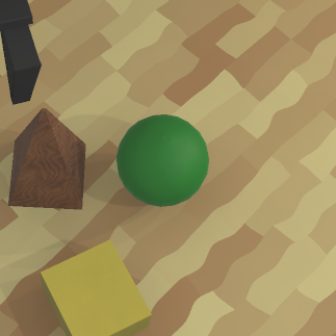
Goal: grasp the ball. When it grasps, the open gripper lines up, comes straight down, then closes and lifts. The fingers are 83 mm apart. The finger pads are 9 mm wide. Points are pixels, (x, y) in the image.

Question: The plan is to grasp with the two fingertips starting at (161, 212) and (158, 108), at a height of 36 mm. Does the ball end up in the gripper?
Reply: Yes.
